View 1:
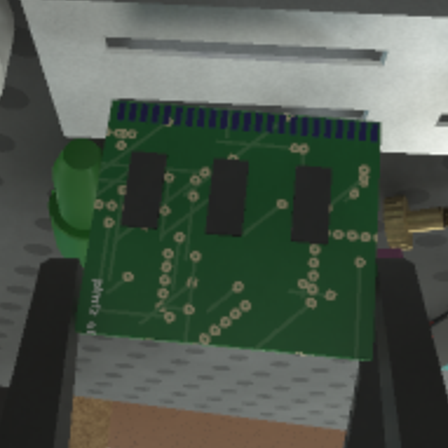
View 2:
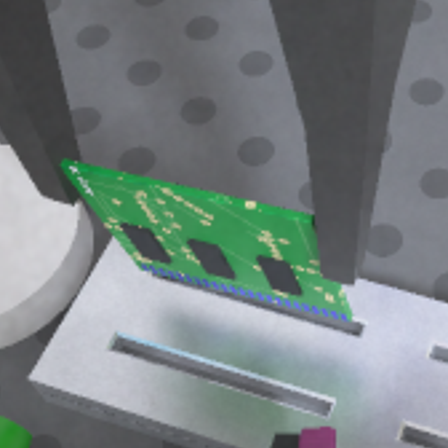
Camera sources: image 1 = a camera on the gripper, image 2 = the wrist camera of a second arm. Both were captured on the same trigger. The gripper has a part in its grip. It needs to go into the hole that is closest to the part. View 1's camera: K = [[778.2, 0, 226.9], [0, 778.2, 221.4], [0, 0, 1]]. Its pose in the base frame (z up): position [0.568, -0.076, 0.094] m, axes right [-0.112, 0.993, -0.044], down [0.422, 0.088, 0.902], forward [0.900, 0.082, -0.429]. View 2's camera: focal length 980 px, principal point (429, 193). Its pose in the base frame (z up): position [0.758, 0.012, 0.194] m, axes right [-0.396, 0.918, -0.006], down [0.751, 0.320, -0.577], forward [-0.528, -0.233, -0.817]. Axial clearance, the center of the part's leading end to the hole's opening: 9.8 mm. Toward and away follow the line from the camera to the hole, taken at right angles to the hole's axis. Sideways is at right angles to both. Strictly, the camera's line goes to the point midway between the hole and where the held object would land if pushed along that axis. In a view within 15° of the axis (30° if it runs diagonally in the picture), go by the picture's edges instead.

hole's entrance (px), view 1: (243, 51)
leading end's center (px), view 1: (245, 112)
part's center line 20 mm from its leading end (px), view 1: (234, 219)
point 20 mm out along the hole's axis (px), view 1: (239, 149)
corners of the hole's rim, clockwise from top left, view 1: (104, 39), (383, 52), (380, 63), (106, 50)
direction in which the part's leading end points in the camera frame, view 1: [0.10, -0.94, 0.33]
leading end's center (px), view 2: (244, 292)
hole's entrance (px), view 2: (256, 297)
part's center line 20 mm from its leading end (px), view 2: (217, 247)
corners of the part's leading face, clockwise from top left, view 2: (145, 264), (351, 315), (348, 322), (142, 270)
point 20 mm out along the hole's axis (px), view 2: (240, 248)
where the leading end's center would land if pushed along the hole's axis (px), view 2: (251, 315)
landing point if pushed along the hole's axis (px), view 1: (247, 66)
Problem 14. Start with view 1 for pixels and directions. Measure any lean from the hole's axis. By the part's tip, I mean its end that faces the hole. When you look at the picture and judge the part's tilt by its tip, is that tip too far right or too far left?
The tip is too far right.
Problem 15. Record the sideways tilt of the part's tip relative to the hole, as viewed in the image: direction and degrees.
Right, 3°
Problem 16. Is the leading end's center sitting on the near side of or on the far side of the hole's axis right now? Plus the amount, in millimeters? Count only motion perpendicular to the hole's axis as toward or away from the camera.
4.2 mm to the far side
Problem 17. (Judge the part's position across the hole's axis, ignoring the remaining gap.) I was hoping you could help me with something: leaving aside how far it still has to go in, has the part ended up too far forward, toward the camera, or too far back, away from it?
back
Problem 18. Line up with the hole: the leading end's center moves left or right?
left
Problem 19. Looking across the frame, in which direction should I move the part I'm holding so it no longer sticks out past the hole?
To the left.
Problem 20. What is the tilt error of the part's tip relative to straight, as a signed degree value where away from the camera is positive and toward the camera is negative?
-6°
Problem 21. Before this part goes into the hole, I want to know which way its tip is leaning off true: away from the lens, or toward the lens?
Toward the lens
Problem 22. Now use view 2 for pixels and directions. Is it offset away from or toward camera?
Toward
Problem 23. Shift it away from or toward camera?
Away
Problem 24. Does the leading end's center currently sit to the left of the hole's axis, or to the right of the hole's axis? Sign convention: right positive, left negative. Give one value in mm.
-2.0
